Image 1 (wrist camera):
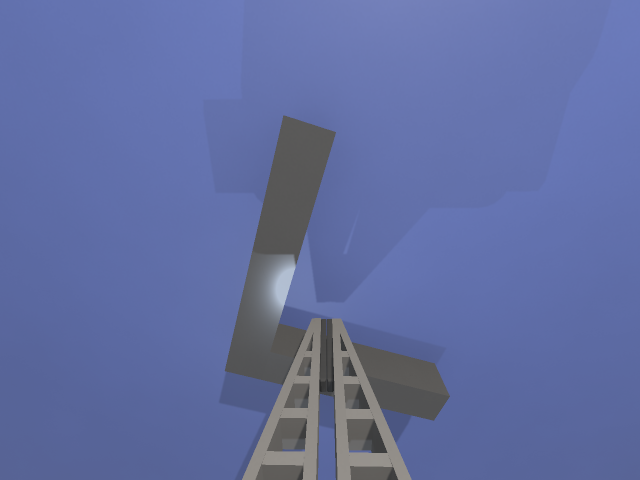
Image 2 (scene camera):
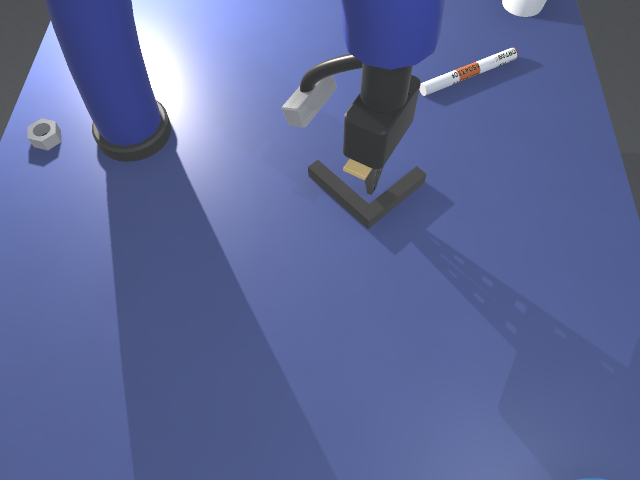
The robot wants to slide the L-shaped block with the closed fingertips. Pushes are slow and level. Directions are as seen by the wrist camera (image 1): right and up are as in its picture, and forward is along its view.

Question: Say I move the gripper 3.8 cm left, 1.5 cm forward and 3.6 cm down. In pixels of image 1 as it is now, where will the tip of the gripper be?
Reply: (242, 393)

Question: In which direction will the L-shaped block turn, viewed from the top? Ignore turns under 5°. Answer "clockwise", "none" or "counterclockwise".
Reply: clockwise

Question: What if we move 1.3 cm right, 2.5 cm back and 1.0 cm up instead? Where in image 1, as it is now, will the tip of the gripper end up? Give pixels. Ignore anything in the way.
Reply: (372, 314)
